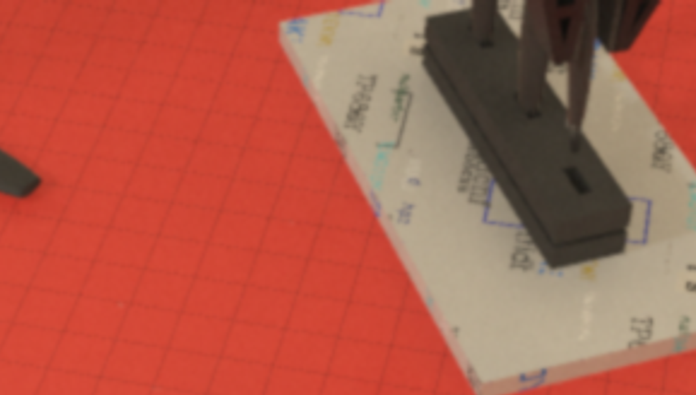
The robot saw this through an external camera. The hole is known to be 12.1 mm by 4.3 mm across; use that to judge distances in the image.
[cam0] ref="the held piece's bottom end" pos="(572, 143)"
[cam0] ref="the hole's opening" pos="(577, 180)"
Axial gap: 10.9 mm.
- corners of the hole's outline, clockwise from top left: (561, 168), (575, 165), (593, 191), (579, 194)
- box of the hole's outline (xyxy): [561, 165, 593, 194]
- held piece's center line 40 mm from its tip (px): (582, 37)
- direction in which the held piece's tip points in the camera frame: [0.07, 0.50, 0.86]
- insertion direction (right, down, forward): [0.00, 0.63, 0.77]
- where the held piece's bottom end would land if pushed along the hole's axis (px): (568, 174)
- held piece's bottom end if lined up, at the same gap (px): (582, 149)

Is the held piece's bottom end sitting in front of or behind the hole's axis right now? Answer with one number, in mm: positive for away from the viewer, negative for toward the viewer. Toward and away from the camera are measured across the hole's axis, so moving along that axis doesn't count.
2.0

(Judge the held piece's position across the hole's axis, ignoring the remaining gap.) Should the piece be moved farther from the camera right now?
No

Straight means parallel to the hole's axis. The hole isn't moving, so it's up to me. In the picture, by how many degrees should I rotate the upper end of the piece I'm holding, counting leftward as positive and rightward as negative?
-2°

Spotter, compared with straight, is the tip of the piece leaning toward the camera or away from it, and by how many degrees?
Away from the camera, 10°

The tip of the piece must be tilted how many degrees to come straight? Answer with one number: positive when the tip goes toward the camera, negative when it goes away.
+10°

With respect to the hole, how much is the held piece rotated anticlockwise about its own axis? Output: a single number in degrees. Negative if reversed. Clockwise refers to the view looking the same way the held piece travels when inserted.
-18

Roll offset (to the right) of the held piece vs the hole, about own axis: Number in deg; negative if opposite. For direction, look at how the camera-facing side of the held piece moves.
-18

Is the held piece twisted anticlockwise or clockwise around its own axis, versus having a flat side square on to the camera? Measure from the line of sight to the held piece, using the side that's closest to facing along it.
anticlockwise
